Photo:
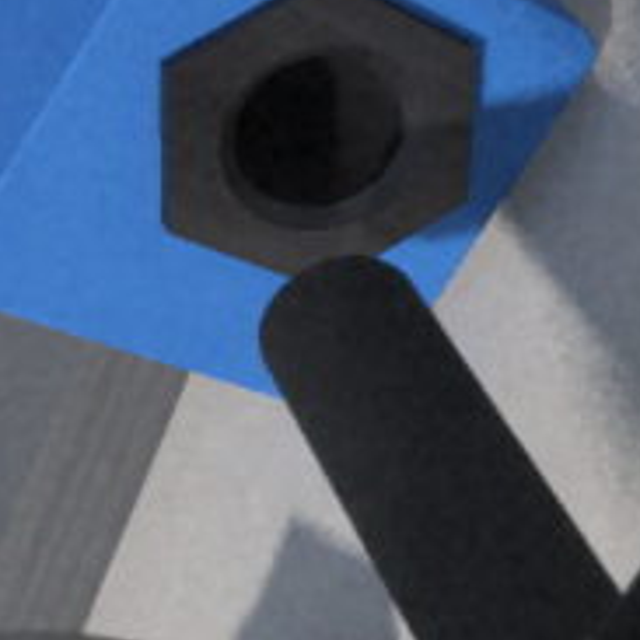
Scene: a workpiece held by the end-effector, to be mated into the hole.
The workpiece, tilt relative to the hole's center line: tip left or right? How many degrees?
0 deg

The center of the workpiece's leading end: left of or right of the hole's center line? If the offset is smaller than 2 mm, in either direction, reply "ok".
Left

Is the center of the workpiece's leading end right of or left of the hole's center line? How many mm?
Left, 8.5 mm

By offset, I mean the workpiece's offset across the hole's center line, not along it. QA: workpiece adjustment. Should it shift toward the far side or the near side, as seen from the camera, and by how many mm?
Near side, 6.0 mm

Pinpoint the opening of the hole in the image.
(326, 140)

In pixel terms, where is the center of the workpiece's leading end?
(341, 326)

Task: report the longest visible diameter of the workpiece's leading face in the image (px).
169 px

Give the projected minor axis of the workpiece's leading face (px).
132 px

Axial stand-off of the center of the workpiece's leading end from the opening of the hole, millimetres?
20.6 mm

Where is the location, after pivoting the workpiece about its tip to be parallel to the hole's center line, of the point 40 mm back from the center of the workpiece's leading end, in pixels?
(491, 573)

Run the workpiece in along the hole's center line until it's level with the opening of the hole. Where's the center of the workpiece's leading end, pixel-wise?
(279, 224)
